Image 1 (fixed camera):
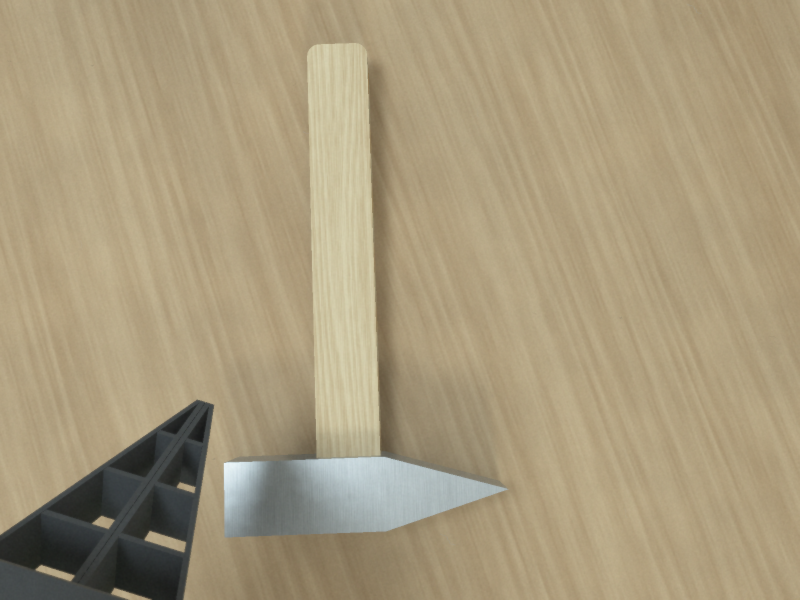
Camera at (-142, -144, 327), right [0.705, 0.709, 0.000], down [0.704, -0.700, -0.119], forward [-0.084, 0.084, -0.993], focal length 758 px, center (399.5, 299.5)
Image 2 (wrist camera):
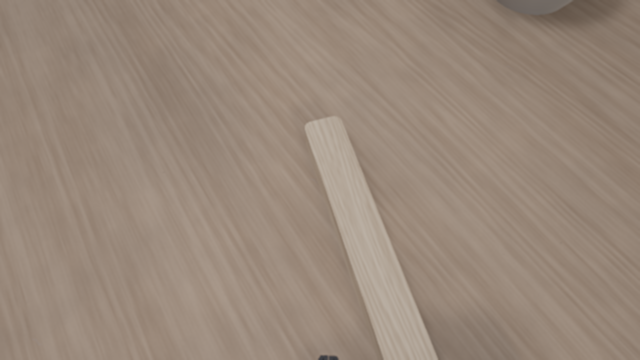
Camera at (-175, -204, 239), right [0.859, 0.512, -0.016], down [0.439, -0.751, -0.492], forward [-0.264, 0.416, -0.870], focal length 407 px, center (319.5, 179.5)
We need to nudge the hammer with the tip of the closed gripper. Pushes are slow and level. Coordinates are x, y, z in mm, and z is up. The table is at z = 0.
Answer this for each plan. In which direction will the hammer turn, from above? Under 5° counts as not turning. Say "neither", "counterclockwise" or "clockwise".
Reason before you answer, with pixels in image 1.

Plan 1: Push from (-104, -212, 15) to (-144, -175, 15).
Center of mass: (341, 466)
Path: (344, 580) to (340, 441)
The line of the push goes through the center of mass.
That leaves almost no lever to turn it.
Answer: neither
